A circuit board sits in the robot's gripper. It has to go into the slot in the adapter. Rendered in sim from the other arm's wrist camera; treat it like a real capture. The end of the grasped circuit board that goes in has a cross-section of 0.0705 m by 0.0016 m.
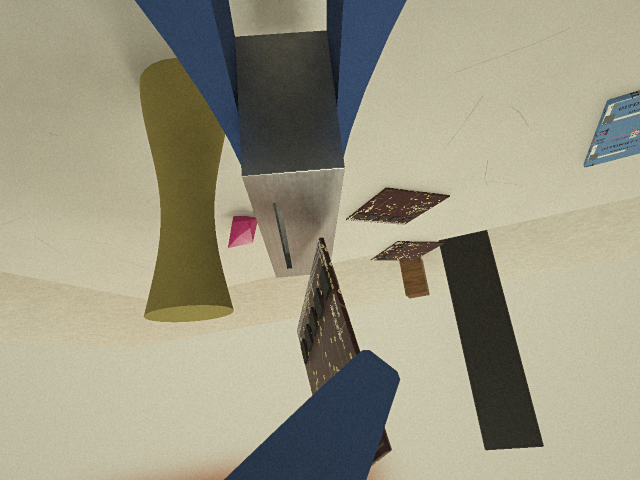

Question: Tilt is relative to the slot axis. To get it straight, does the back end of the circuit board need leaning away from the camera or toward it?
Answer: Away from the camera

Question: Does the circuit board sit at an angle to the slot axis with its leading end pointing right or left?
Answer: Left

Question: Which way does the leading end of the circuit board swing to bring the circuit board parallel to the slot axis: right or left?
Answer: Right

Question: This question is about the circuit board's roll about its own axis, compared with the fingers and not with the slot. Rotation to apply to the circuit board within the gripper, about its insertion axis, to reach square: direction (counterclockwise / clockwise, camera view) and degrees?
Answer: clockwise, 6°

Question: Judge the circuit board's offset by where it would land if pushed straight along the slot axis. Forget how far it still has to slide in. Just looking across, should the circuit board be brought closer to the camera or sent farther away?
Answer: closer

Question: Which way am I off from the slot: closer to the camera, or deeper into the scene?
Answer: Deeper into the scene.

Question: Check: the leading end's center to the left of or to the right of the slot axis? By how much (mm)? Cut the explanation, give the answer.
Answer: 7.3 mm right

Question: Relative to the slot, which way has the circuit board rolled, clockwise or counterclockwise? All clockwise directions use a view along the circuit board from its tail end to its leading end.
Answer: Clockwise

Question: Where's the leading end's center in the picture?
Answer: (307, 290)

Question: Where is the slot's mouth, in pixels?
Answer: (284, 242)

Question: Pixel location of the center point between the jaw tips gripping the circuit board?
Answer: (344, 404)

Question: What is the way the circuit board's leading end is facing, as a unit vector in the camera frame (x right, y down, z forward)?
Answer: [-0.24, -0.79, 0.57]

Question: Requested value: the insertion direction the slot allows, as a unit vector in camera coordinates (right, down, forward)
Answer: [-0.10, -0.94, 0.32]

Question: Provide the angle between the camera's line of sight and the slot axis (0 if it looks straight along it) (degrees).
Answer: 71

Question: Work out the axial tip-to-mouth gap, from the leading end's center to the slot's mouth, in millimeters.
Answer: 13.6

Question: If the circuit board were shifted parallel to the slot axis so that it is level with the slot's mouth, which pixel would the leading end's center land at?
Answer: (304, 259)

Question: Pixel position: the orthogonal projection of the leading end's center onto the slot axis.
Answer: (287, 278)

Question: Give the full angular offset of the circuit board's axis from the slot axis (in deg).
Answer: 19
